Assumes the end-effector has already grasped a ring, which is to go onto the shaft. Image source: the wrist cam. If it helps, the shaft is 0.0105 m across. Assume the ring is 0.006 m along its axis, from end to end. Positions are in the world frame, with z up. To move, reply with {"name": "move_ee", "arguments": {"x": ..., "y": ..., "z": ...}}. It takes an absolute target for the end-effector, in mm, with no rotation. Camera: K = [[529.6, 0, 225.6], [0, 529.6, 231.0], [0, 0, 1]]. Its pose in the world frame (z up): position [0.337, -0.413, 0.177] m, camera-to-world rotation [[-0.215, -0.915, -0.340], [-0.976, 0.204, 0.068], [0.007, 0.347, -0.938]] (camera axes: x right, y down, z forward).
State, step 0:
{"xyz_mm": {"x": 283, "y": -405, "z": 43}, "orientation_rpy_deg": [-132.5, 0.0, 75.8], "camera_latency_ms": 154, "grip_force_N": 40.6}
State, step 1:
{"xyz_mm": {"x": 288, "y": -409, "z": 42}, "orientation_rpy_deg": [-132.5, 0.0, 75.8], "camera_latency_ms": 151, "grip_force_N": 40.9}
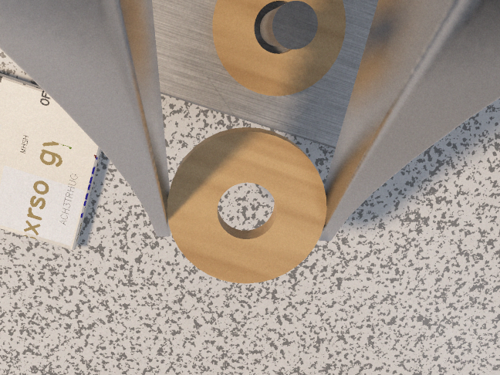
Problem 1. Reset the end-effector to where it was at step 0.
{"name": "move_ee", "arguments": {"x": 283, "y": -405, "z": 43}}
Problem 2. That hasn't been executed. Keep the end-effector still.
{"name": "move_ee", "arguments": {"x": 288, "y": -409, "z": 42}}
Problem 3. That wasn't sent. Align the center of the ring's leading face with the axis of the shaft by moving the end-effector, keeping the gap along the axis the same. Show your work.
Now at {"x": 288, "y": -409, "z": 42}
Move by {"x": 40, "y": -20, "z": 0}
x: 288 + 40 = 328
y: -409 - 20 = -429
z: 42 + 0 = 42
Final answer: {"name": "move_ee", "arguments": {"x": 328, "y": -429, "z": 42}}
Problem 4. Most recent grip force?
40.9 N
